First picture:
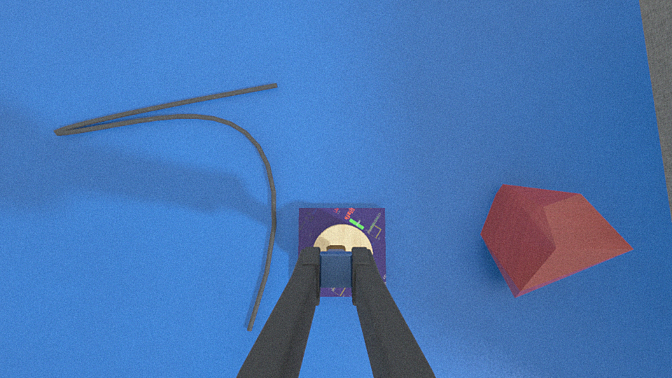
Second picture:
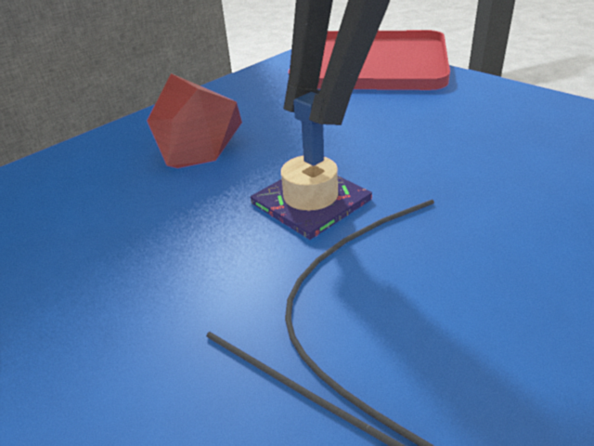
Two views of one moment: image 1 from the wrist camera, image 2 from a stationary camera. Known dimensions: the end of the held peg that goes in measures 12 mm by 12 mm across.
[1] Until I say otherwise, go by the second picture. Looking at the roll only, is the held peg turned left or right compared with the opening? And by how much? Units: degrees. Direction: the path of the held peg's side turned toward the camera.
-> 0°
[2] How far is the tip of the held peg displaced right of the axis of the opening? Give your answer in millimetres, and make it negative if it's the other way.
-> 0.8
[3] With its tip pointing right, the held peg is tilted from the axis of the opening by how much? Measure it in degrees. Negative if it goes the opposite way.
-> 0
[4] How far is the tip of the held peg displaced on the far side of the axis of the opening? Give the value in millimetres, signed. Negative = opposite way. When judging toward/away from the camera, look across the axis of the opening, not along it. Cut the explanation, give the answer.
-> 0.8
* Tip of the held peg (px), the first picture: (336, 258)
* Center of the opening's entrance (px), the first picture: (335, 255)
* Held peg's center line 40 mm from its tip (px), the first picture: (336, 268)
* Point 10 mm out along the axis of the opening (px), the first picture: (335, 256)
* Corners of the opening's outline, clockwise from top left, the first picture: (326, 245), (345, 245), (345, 265), (326, 265)
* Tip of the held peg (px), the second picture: (313, 160)
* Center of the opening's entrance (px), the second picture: (313, 171)
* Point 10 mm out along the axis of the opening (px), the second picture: (312, 159)
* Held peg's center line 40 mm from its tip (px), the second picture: (311, 109)
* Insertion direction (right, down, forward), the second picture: [0.06, 0.79, 0.61]
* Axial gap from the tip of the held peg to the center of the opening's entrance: 8.6 mm
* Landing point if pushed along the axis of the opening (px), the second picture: (314, 170)
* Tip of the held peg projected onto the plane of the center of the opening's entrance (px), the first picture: (336, 256)
